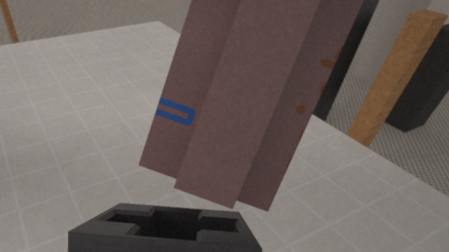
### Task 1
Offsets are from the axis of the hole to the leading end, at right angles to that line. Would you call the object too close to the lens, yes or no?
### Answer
No
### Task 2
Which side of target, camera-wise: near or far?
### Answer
Far.
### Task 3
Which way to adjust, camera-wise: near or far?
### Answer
Near.
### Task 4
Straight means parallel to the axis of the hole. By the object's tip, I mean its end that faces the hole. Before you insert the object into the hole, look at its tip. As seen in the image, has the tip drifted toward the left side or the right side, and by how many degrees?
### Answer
The left side, 16 degrees
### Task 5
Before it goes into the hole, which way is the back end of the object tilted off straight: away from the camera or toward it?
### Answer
The back end is tilted 7° toward the camera.
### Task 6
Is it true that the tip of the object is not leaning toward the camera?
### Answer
Yes
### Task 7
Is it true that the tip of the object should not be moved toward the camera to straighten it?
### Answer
No
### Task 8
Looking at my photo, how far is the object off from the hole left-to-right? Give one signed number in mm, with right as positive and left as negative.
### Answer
+6.8 mm
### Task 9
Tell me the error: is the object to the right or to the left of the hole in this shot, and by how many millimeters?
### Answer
To the right, 6.8 millimeters
